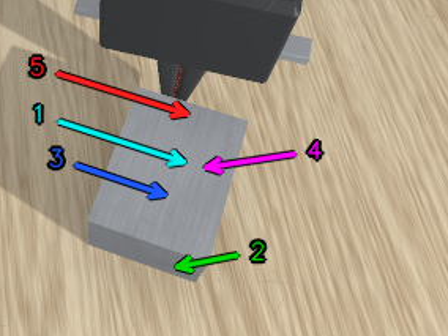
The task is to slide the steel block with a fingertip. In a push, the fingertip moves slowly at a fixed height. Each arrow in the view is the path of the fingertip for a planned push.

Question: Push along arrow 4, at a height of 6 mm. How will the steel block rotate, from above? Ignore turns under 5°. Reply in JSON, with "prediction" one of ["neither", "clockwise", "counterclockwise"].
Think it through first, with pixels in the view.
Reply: The push goes from (293, 154) to (207, 167).
In the view, it goes mostly left.
The center of mass is at (166, 184). Projected to the push's height, it's at (163, 194).
The push's line passes above the center of mass.
Pushing left, above the center of mass, turns it counterclockwise.
Answer: {"prediction": "counterclockwise"}
